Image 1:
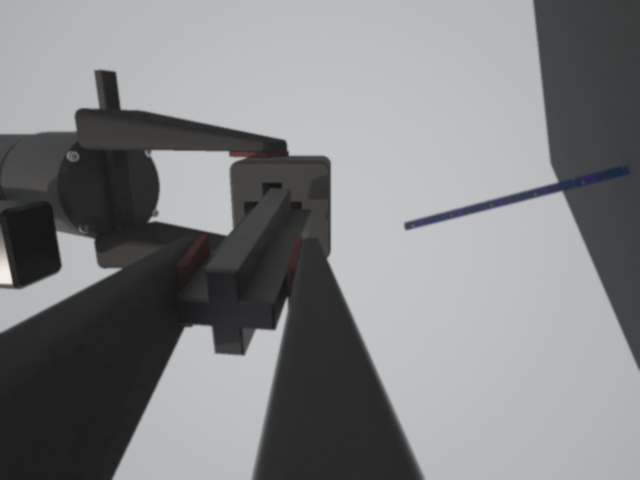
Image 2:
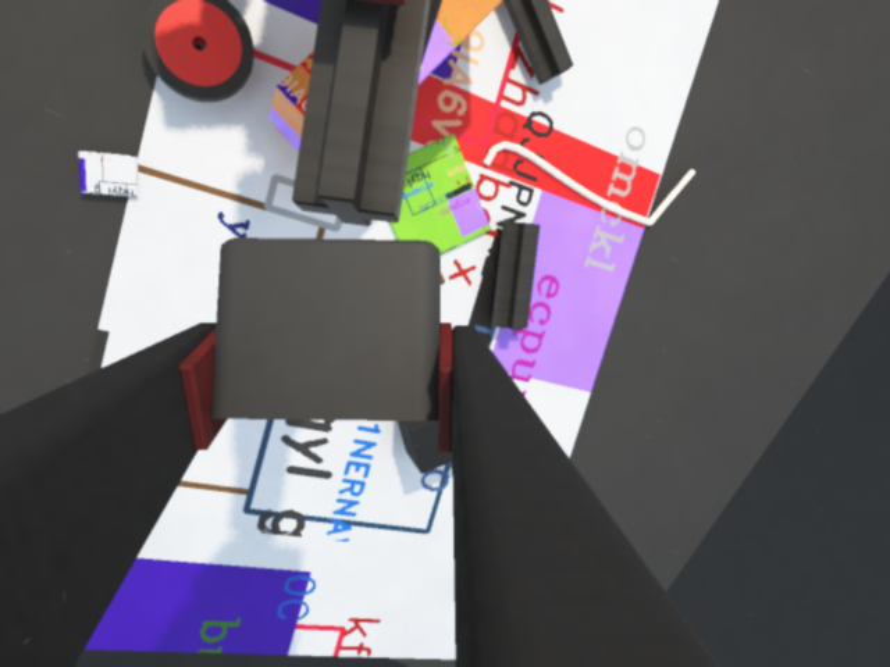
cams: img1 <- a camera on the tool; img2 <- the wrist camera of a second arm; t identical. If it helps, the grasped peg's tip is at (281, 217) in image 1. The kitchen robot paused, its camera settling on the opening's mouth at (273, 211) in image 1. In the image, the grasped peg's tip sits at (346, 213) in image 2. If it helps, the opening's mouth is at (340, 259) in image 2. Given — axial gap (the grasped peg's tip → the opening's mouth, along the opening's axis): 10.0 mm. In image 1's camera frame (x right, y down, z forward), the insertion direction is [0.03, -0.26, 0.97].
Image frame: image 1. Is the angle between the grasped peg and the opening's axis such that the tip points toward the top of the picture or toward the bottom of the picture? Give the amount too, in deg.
7° up

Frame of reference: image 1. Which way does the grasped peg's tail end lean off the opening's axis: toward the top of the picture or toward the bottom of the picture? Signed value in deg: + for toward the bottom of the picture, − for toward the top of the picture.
7

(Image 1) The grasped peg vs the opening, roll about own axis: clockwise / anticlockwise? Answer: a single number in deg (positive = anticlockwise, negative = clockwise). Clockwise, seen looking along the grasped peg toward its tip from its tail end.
-1

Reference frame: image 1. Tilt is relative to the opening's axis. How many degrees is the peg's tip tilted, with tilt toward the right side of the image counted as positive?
4°

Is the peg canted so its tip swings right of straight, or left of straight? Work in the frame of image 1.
Right
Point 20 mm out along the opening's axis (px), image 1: (263, 224)
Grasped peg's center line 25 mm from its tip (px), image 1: (264, 247)
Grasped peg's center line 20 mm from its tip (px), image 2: (361, 112)
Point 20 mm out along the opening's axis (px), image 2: (344, 154)
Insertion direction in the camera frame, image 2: [-0.01, 0.99, -0.11]
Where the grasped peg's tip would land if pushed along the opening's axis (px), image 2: (344, 264)
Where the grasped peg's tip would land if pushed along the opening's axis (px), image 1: (285, 211)
